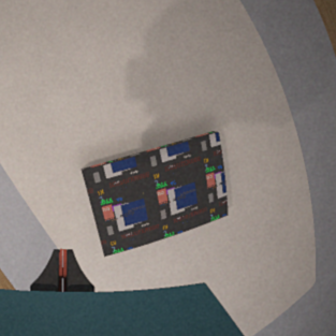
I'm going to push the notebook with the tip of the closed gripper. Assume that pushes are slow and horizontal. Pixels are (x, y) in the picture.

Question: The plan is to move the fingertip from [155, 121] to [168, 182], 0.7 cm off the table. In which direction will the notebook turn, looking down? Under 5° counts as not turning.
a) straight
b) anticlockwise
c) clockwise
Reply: c
